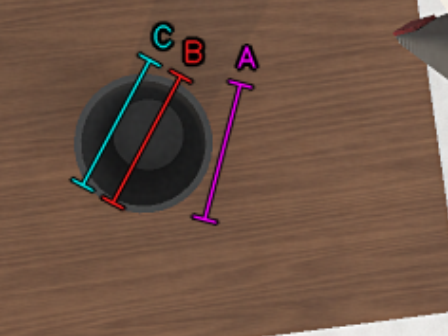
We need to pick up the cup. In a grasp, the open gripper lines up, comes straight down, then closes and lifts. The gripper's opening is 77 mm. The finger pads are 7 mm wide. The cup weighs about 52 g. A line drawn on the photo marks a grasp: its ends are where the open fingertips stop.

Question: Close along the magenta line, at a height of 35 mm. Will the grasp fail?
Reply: Yes.
